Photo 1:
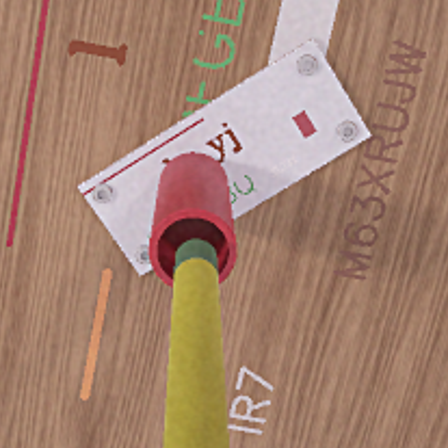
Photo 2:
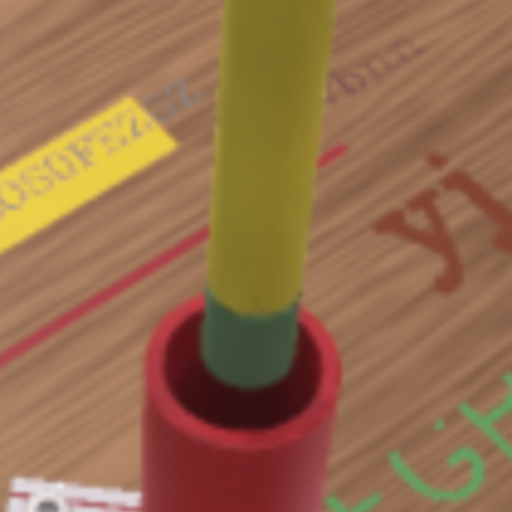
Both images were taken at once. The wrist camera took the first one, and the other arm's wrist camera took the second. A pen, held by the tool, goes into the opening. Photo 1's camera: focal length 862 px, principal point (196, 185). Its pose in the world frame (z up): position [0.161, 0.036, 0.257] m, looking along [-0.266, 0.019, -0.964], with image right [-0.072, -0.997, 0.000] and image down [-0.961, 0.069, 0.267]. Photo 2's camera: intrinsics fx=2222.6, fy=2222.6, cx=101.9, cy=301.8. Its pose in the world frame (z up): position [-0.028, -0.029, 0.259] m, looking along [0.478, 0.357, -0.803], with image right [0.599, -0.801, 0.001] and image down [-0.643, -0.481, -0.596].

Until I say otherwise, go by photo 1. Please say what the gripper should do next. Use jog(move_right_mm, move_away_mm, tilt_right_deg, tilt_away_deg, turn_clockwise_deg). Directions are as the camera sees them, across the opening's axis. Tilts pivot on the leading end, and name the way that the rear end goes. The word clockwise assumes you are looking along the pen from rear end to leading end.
jog(-0.8, -0.4, 0, 0, 0)
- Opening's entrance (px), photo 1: (192, 251)
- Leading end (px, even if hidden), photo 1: (196, 257)
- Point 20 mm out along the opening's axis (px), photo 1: (192, 283)
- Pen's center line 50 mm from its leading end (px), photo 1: (196, 354)
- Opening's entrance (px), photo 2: (242, 365)
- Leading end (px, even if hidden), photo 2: (247, 354)
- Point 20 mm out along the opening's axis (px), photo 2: (252, 251)
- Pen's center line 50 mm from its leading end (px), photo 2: (277, 29)
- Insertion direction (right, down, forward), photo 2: [0.00, 0.60, 0.80]
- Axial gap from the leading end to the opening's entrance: 3 mm
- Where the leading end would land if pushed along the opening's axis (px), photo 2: (246, 370)
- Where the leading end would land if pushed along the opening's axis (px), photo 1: (196, 253)
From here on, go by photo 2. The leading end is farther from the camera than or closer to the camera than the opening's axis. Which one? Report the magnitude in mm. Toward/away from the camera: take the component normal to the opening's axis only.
Closer, 1 mm
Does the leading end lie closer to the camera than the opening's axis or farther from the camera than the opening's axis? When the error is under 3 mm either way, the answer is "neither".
neither
